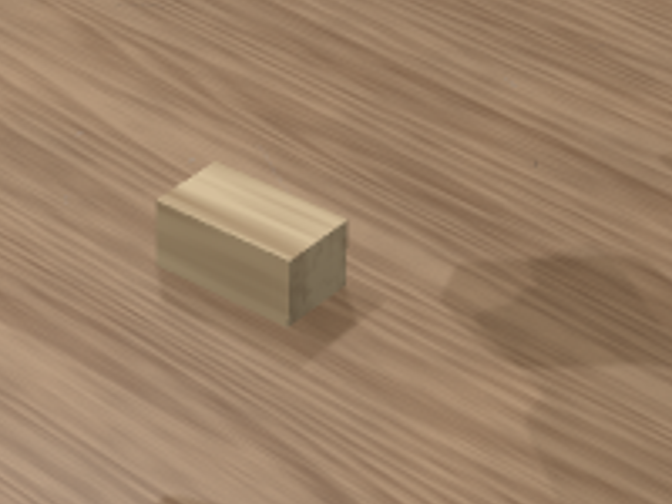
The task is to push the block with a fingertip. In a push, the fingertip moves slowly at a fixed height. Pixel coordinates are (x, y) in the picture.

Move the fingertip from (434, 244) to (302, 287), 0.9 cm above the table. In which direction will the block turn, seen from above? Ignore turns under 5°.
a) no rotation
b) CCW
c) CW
c
